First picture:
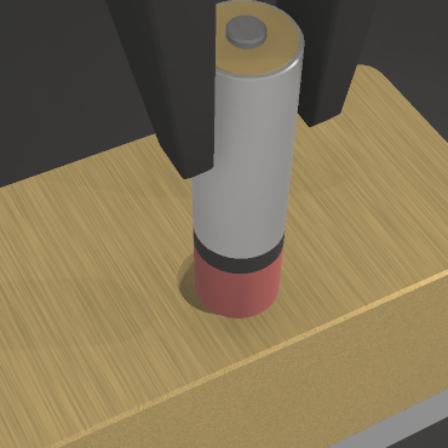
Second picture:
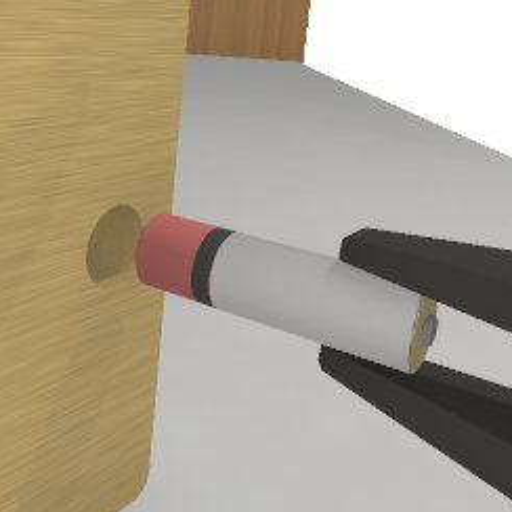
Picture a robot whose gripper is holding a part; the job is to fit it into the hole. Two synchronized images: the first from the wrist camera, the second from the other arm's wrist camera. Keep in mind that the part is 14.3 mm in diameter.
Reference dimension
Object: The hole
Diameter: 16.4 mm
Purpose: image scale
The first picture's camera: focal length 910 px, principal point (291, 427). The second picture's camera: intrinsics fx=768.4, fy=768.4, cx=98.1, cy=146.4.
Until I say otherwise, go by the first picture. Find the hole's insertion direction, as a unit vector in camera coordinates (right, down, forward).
[-0.03, 0.52, 0.85]
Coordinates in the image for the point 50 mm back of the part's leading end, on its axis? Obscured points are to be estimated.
(246, 36)
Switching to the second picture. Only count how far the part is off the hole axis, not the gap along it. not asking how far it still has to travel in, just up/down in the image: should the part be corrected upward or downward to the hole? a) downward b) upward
a
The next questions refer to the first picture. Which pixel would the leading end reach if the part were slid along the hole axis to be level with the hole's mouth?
(237, 303)
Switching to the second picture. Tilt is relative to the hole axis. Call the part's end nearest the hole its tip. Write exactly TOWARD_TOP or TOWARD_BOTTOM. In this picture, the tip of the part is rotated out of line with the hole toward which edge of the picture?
TOWARD_BOTTOM
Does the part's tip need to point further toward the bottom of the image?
No
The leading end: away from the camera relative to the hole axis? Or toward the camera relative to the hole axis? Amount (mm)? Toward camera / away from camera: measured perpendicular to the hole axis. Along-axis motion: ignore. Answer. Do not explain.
Away, 5.7 mm
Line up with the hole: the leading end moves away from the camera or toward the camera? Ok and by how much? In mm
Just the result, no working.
Toward, 5.7 mm
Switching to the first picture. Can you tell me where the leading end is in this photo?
(237, 284)
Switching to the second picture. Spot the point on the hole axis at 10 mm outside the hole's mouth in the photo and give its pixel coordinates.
(156, 260)
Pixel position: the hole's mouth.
(115, 246)
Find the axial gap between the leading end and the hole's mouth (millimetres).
4.9 mm
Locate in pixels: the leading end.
(155, 248)
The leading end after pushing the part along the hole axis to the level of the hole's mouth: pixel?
(135, 241)
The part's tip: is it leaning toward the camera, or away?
toward
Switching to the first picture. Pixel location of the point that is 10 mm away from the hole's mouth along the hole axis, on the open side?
(221, 239)
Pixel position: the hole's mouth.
(223, 278)
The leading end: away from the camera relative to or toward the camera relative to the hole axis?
Toward
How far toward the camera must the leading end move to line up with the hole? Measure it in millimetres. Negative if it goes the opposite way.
-5.6
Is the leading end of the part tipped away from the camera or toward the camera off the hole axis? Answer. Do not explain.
Away
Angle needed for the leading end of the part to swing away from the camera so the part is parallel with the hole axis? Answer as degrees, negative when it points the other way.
-4
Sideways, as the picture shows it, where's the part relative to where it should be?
Too far right
